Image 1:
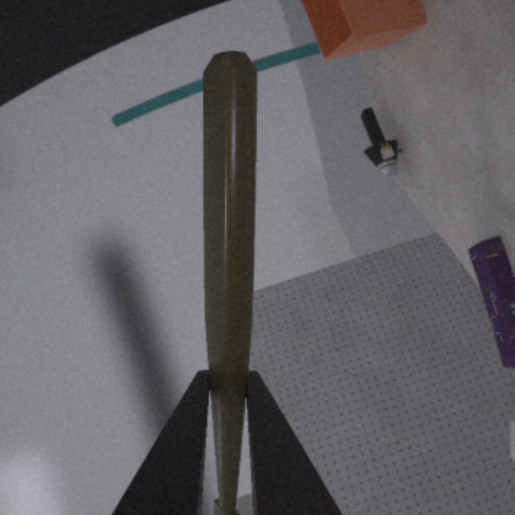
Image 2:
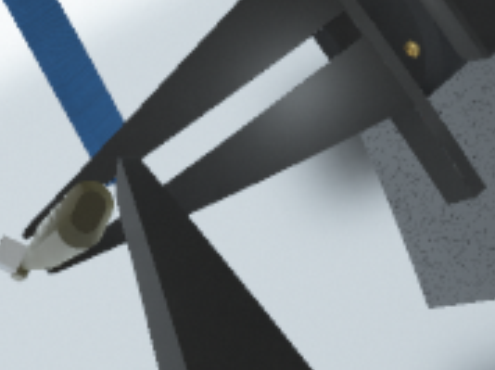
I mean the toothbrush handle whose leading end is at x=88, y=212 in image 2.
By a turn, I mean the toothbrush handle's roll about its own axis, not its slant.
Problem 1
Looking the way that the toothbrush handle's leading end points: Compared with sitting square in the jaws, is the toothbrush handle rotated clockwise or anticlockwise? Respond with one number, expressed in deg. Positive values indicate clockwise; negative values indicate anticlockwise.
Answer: 29.1
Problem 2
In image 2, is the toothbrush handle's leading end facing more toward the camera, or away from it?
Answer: toward
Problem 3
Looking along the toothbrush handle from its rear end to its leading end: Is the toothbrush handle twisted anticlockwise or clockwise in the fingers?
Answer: clockwise
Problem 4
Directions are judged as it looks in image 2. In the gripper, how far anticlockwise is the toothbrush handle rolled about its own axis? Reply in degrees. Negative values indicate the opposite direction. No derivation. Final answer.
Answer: 29.1
